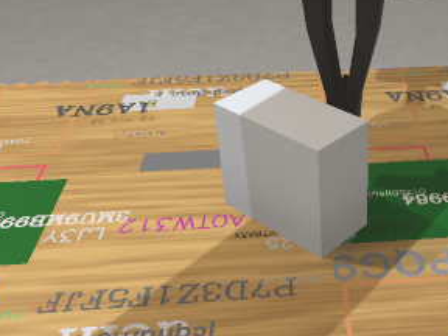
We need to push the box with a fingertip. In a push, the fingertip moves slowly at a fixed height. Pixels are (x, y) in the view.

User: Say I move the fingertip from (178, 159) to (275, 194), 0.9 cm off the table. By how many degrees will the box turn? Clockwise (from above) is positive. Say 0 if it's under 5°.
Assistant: 0
